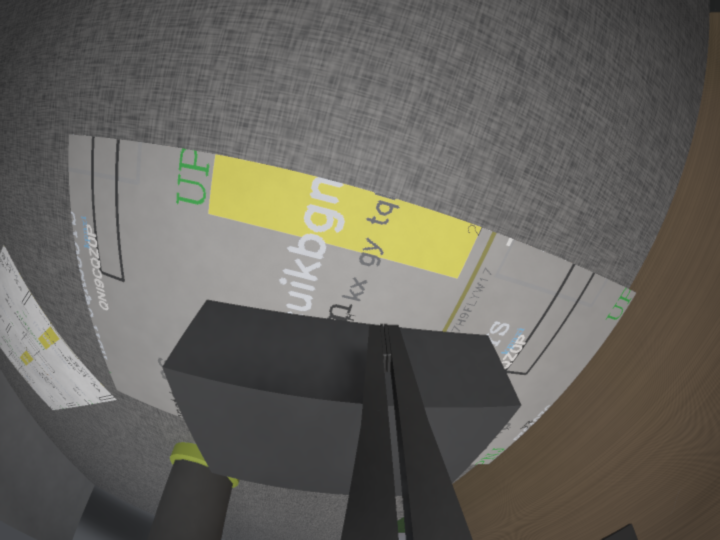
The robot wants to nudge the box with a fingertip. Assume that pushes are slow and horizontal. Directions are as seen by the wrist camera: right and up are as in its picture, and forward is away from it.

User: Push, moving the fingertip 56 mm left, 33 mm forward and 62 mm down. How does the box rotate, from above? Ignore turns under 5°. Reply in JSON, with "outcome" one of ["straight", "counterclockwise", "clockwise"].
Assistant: {"outcome": "counterclockwise"}
